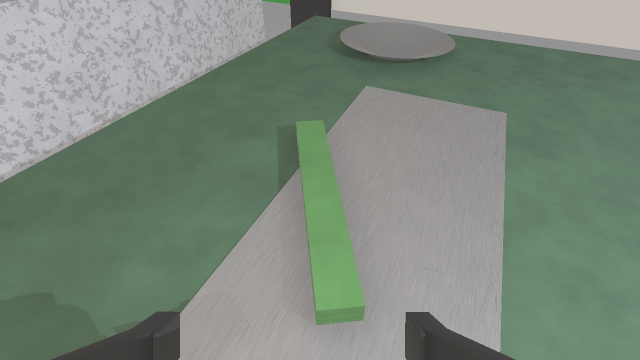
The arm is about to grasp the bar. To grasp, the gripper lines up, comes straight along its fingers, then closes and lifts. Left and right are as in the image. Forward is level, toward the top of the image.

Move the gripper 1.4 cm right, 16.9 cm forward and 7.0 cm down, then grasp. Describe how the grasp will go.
It's held firmly, and lifts cleanly.

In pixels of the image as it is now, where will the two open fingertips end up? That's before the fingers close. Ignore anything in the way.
(269, 194) and (372, 194)
